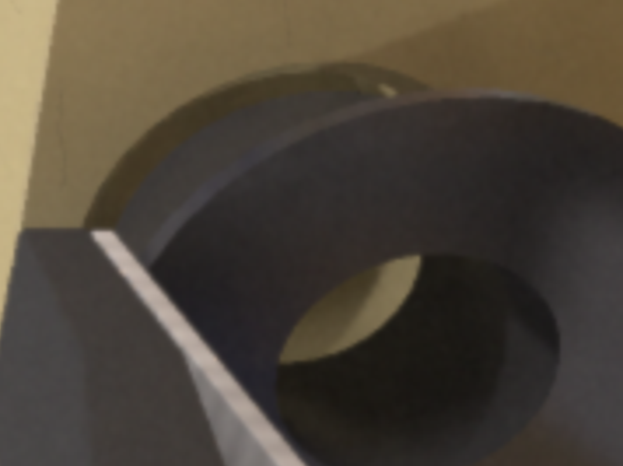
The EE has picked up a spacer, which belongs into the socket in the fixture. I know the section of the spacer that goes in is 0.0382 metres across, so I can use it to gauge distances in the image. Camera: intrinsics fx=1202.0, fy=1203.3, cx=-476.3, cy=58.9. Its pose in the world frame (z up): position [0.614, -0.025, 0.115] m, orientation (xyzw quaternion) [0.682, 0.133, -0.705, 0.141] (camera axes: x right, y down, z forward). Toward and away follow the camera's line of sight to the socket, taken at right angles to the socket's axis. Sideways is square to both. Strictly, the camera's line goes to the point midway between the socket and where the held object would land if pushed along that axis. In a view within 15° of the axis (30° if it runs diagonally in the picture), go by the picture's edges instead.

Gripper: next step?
Swing the spacer's rear end 4 degrees away from the viewer, pivoting on its leading end. Then guide it straight in.
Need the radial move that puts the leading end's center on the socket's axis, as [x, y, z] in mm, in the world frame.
[0.0, 0.0, 0.0]
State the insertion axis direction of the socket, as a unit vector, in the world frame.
[-1.00, 0.00, 0.00]
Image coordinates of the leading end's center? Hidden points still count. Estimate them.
(299, 264)
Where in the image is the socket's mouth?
(280, 247)
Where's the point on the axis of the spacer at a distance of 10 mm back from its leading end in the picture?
(355, 316)
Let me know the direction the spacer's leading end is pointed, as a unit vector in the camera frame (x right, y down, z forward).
[0.08, -0.33, 0.94]
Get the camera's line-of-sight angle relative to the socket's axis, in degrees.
42 degrees
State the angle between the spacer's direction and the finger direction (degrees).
7 degrees
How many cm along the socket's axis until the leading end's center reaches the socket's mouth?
0.34 cm
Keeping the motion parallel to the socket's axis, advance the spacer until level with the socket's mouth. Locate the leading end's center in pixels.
(280, 247)
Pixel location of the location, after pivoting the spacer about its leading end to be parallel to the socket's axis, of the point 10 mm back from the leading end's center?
(359, 321)
